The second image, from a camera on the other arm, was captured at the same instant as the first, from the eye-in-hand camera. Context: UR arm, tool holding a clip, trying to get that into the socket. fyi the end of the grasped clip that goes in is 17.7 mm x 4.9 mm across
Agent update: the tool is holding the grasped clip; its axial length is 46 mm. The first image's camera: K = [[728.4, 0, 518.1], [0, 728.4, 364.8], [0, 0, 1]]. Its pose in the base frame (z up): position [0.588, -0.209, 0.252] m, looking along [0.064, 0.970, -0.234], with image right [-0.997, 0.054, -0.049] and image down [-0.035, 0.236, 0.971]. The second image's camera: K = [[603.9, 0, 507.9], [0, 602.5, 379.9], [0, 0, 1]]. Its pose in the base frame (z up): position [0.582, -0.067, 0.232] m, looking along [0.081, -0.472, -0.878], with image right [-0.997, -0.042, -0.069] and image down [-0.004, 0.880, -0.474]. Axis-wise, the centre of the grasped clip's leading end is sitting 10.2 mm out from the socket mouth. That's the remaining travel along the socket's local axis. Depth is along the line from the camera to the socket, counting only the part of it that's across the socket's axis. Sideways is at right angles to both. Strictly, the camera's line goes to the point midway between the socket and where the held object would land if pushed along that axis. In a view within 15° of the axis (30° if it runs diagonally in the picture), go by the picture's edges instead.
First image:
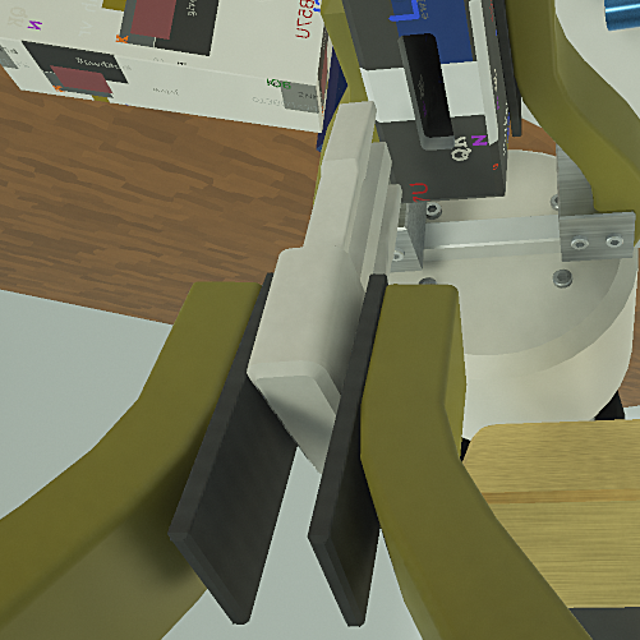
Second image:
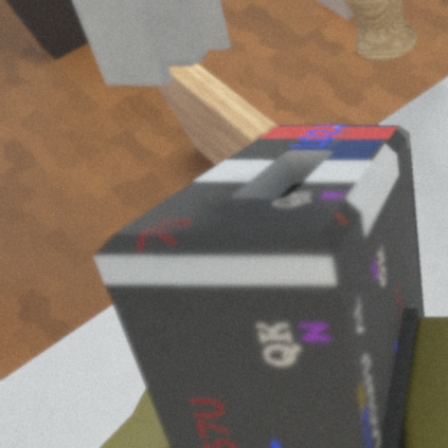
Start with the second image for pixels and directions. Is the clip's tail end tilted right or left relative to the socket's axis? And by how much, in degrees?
2° left
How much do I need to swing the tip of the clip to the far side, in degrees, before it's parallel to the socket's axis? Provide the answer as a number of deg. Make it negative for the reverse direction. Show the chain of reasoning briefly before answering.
If it were straight, the clip would be seen about 84° from end-on
It's seen about 80° from end-on
Its tail end leans 84 - 80 = 4° to the near side, so its tip points to the far side
=> -4
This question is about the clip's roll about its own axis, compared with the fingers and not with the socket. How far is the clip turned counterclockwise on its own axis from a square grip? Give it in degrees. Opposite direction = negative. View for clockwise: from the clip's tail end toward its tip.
6
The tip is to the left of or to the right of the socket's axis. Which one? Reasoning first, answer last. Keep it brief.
Tip at (175, 63), socket at (287, 171)
Gap along the axis ≈ 10.2 mm
Pushed straight in, it lands at (206, 177)
Its miss has a component of 81.5 px left
Scale that way ≈ 10.46 px/mm
Offset = 81.5 / 10.46 = 7.8 mm
=> Left
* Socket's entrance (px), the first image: (428, 95)
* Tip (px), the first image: (372, 151)
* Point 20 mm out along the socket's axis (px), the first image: (412, 172)
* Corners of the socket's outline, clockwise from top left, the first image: (396, 36), (434, 32), (456, 148), (422, 150)
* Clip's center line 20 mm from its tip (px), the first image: (352, 250)
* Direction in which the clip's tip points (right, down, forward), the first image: [0.01, -0.80, 0.59]
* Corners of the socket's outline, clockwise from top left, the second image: (227, 198), (287, 150), (334, 150), (287, 198)
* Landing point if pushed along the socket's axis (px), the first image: (383, 114)
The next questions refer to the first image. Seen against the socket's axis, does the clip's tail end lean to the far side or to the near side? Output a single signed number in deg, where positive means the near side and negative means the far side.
-5
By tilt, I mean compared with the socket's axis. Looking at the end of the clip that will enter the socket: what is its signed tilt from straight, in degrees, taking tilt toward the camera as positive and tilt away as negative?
5°
